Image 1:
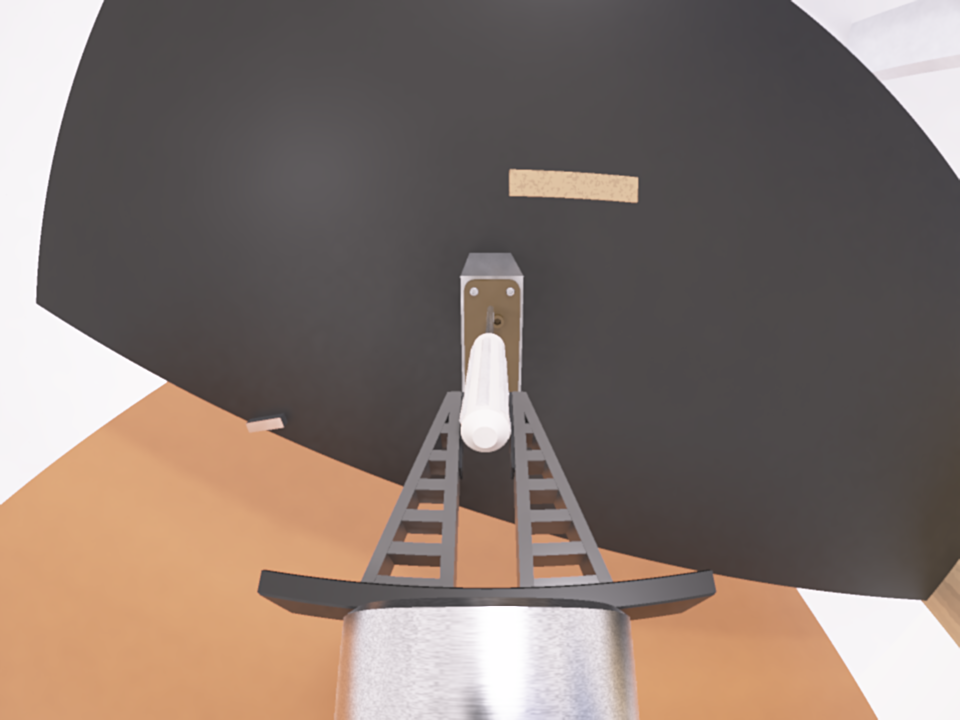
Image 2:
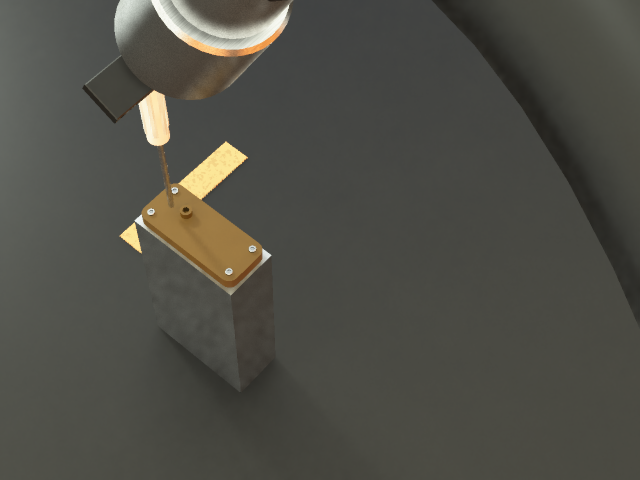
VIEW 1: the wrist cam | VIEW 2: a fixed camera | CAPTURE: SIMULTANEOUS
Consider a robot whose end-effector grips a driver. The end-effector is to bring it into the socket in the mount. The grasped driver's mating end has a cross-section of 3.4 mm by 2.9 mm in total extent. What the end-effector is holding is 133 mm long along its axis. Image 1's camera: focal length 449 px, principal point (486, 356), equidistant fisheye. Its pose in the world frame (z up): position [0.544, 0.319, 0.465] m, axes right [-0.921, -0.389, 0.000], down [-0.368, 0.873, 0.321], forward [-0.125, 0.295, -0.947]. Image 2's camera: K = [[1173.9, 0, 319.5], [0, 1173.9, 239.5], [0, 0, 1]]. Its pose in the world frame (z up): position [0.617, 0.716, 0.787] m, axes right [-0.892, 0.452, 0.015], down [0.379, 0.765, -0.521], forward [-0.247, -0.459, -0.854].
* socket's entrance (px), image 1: (497, 321)
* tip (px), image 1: (490, 308)
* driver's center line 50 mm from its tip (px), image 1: (489, 336)
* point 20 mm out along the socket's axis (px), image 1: (498, 332)
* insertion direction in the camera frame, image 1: [0.00, -0.32, 0.95]
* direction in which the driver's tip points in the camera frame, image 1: [0.02, -0.33, 0.94]
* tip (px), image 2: (171, 205)
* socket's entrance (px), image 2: (185, 209)
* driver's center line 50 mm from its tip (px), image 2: (161, 154)
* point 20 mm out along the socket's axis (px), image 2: (182, 189)
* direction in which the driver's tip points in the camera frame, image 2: [-0.01, 0.50, 0.86]
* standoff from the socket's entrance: 1.0 mm
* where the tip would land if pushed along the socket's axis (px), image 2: (171, 206)
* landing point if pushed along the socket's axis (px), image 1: (490, 308)
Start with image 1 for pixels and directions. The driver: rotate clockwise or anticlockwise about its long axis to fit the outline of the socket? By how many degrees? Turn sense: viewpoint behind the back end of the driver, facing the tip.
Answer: Can't tell exactly from this view: probably between 22° clockwise and 16° anticlockwise. A closer look or another angle would help.
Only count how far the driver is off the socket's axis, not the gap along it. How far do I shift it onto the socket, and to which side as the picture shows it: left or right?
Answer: 3.6 mm to the right
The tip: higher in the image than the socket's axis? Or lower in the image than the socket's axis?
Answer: higher
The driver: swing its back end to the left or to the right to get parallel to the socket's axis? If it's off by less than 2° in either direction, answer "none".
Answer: none
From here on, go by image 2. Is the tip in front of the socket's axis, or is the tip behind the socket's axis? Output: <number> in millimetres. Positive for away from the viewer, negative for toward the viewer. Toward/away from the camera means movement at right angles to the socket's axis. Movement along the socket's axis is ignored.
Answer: 3.6
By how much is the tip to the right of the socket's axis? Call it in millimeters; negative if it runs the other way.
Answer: -7.4
